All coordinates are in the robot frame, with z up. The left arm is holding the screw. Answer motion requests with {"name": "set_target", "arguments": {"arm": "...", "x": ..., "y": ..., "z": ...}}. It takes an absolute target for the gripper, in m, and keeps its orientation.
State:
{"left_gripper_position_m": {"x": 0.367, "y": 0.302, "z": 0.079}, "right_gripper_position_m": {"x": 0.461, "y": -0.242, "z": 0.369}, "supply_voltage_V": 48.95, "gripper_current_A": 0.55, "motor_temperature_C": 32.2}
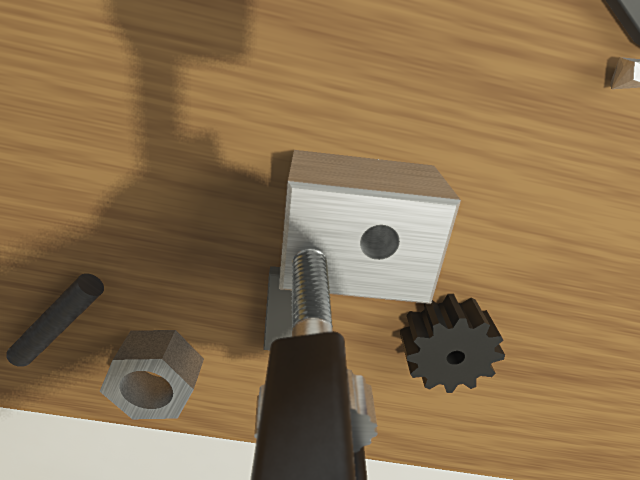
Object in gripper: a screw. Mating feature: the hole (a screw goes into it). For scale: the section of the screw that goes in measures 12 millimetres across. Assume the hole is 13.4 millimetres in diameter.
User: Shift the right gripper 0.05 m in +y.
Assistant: {"name": "set_target", "arguments": {"arm": "right", "x": 0.461, "y": -0.192, "z": 0.369}}

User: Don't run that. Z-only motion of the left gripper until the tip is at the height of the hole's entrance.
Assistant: {"name": "set_target", "arguments": {"arm": "left", "x": 0.367, "y": 0.302, "z": 0.077}}
